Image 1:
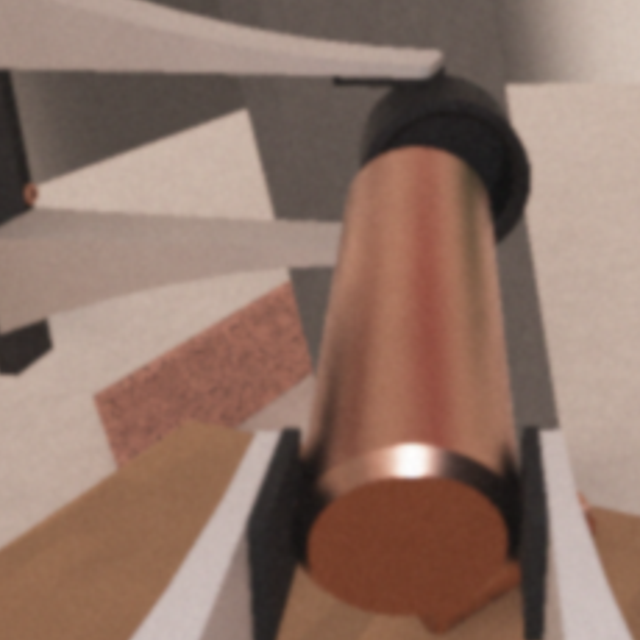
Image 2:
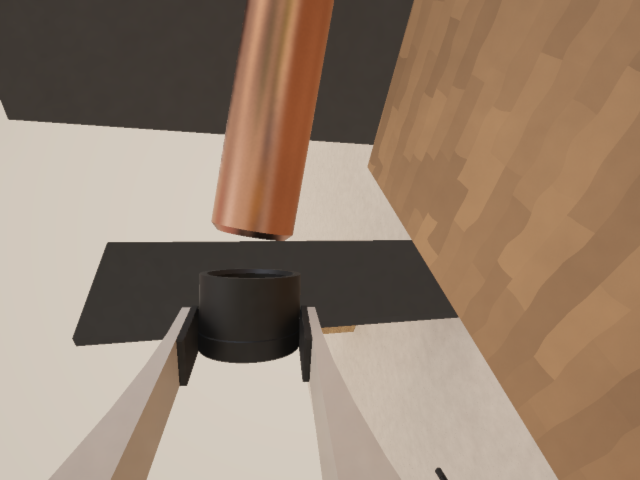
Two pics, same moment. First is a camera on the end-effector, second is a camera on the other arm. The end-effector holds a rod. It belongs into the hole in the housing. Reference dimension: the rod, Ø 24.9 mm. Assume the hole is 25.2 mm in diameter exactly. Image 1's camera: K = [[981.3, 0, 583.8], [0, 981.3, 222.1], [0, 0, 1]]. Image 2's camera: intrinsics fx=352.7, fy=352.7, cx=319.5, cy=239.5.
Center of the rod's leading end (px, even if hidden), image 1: (418, 207)
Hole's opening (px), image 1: (448, 182)
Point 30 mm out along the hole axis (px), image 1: (464, 239)
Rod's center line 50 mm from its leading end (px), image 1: (413, 383)
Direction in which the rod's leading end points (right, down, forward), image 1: [-0.13, -0.48, 0.87]
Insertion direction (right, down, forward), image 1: [-0.22, -0.34, 0.92]
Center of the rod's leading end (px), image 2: (251, 234)
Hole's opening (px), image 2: (251, 272)
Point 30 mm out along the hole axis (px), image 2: (253, 180)
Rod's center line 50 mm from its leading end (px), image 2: (279, 70)
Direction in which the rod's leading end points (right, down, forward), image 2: [-0.18, 0.98, 0.07]
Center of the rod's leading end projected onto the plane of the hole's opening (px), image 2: (251, 275)
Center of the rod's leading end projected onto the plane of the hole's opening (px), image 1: (414, 185)
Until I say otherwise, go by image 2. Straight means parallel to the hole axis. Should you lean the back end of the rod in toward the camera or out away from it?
away
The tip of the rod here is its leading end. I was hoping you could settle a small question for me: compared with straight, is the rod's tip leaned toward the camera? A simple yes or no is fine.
No
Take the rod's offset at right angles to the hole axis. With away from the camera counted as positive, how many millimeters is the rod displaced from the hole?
-6 mm
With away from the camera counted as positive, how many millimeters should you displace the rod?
6 mm
